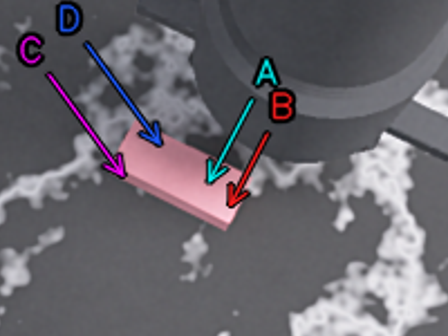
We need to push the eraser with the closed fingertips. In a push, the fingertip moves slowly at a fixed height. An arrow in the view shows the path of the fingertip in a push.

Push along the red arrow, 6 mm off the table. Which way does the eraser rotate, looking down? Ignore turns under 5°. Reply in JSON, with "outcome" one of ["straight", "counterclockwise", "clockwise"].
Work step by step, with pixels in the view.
The push goes from (267, 133) to (230, 204).
In the view, it goes mostly down.
The center of mass is at (180, 175).
The push's line passes right of the center of mass.
Pushing down, right of the center of mass, turns it clockwise.
Answer: {"outcome": "clockwise"}
